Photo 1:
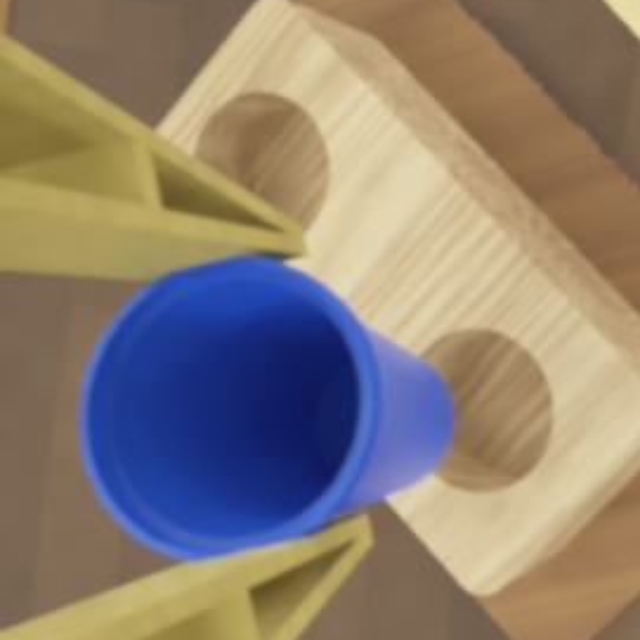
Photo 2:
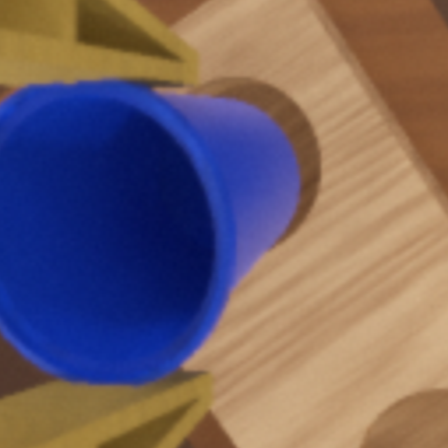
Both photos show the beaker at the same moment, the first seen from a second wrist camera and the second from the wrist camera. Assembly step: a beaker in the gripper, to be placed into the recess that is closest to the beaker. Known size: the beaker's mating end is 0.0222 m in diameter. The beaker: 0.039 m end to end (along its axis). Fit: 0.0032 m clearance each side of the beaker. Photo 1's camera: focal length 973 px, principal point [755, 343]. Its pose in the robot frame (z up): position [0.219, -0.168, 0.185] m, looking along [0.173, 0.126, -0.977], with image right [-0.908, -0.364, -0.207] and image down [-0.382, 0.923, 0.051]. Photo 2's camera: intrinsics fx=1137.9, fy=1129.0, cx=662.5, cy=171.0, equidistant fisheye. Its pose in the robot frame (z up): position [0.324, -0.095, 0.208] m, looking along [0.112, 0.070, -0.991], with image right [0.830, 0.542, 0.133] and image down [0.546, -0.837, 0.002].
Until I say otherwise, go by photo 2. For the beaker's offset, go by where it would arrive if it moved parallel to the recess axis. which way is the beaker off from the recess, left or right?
right
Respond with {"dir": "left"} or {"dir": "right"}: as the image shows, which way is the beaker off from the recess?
{"dir": "right"}
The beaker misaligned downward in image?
Yes
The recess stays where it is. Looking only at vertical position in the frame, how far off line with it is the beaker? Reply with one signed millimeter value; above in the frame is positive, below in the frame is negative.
-1.7 mm
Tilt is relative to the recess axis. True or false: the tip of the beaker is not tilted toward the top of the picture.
False
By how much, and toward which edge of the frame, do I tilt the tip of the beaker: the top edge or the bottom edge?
8° toward the bottom edge
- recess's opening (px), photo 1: [476, 411]
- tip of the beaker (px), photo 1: [383, 421]
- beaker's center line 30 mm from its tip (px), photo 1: [270, 410]
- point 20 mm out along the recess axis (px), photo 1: [412, 426]
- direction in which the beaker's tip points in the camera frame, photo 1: [0.08, 0.12, 0.99]
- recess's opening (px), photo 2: [233, 166]
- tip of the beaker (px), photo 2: [225, 178]
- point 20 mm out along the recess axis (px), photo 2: [199, 166]
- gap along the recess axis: 2.11 cm
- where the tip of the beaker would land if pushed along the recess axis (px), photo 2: [258, 177]
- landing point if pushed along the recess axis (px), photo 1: [453, 405]
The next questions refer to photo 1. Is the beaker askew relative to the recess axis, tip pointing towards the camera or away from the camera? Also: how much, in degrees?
away, 10 deg
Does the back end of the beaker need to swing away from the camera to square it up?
Yes
